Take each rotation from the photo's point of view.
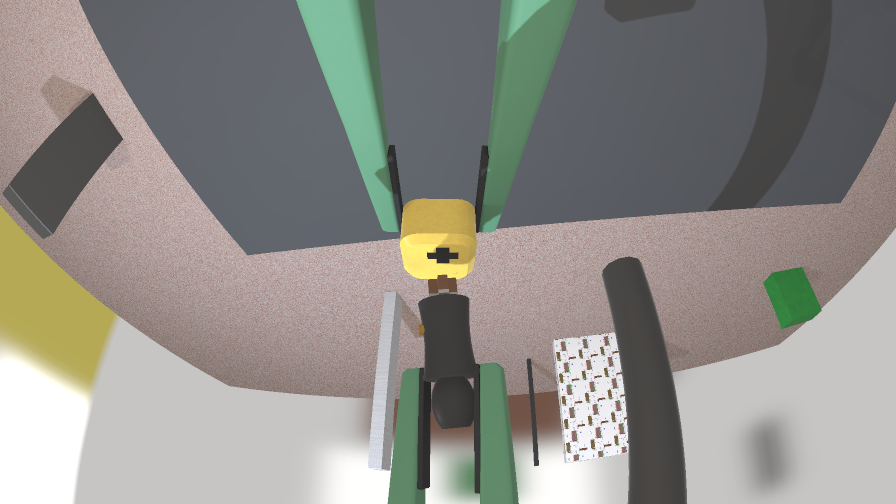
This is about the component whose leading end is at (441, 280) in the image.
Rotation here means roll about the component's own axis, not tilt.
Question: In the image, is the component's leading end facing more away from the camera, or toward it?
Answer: Away
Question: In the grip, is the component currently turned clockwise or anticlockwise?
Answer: Clockwise
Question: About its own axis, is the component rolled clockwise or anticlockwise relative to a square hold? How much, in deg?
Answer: 25° clockwise
